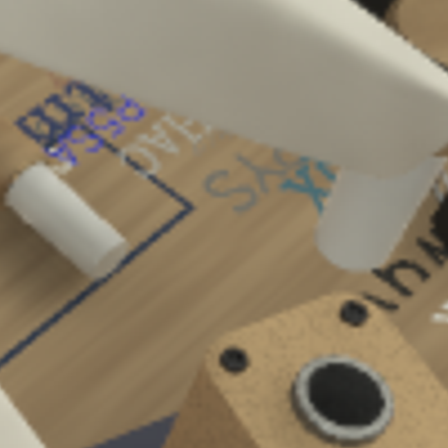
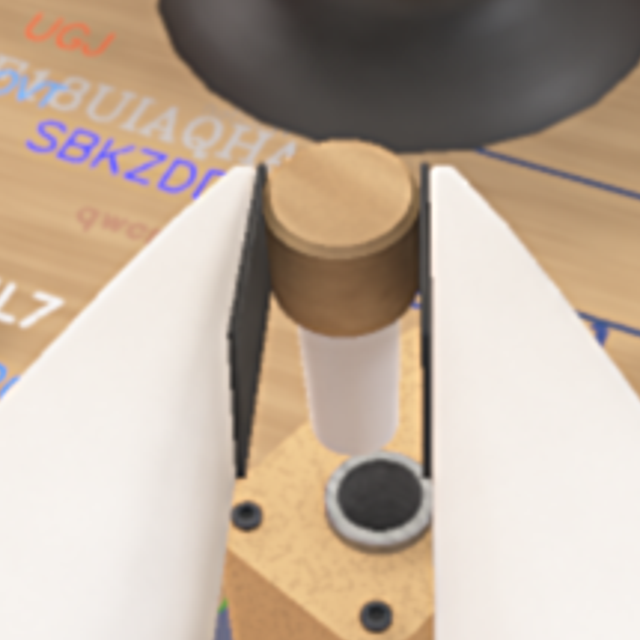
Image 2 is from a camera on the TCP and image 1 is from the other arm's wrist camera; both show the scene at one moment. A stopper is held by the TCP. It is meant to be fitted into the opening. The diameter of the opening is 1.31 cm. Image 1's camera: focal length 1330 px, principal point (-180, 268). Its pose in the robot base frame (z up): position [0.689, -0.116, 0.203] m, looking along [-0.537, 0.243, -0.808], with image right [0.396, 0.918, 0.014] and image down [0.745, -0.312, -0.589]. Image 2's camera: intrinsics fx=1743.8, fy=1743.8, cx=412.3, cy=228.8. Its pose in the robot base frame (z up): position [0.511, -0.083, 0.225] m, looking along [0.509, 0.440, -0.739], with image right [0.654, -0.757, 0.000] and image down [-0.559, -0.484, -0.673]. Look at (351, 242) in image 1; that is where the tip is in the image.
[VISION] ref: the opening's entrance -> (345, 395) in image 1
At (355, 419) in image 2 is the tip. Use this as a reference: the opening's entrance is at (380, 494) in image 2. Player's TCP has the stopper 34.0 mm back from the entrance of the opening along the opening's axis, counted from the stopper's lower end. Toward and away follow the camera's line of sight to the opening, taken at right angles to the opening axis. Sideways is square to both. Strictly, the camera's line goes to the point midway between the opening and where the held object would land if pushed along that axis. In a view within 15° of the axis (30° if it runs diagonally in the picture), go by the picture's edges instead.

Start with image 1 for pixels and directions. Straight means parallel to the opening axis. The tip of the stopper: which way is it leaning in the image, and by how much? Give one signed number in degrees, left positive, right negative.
-2°
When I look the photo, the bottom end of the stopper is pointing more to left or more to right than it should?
right
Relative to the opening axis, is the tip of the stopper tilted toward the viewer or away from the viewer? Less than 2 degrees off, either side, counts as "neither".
neither
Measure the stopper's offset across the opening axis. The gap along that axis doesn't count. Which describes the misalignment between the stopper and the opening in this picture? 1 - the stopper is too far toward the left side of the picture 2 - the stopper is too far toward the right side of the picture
1
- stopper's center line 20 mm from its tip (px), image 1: (395, 154)
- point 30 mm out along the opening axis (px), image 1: (410, 295)
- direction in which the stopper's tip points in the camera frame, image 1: [0.01, 0.61, 0.80]
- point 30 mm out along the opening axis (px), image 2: (377, 371)
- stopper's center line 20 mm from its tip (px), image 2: (349, 326)
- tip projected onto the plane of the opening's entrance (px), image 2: (360, 558)
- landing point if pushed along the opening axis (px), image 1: (286, 359)
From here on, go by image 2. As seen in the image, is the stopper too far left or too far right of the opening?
Too far left
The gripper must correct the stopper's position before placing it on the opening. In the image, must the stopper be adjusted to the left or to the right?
To the right
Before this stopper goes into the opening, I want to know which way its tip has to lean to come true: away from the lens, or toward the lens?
Toward the lens
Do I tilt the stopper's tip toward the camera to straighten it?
Yes.
